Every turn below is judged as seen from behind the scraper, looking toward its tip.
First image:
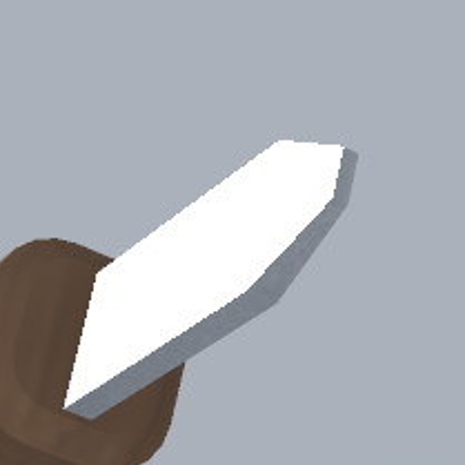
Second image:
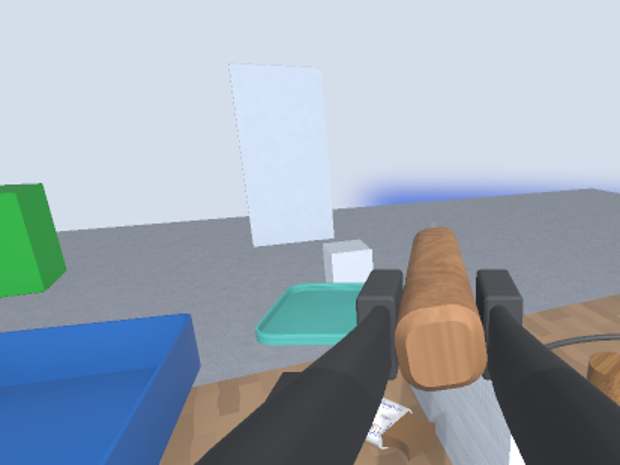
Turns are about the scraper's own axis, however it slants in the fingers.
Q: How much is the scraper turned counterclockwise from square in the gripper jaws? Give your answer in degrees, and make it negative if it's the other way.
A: 8

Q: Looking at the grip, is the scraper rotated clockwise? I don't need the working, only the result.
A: No
